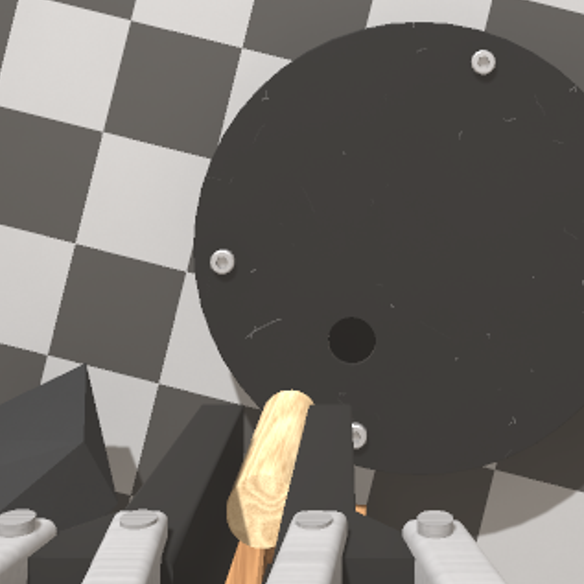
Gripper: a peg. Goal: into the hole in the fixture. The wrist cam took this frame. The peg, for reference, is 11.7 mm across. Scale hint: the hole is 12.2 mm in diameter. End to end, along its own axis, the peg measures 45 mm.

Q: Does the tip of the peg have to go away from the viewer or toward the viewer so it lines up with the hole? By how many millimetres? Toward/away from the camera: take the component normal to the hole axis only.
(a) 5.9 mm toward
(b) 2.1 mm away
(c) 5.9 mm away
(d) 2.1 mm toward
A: a

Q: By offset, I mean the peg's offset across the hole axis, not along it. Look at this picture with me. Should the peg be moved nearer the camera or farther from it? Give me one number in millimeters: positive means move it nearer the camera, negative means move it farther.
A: +5.9 mm

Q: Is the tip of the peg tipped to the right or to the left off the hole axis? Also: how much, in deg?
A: left, 1 degree

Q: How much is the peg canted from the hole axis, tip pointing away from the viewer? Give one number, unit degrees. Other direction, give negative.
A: 3

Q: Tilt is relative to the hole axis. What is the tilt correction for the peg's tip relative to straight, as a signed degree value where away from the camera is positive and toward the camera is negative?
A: -3°

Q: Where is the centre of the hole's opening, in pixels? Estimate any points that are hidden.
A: [351, 341]

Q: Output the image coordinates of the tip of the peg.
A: [290, 418]

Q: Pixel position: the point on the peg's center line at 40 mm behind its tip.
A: [266, 497]

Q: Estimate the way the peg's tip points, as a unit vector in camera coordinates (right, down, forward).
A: [-0.01, 0.05, 1.00]

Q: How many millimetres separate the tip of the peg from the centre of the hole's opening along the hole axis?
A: 44.0 mm

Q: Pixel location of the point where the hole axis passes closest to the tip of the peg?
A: [338, 402]

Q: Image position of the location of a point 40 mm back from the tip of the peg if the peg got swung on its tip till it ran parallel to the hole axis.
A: [259, 507]

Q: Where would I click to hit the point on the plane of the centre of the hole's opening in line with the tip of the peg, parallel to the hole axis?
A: [312, 354]
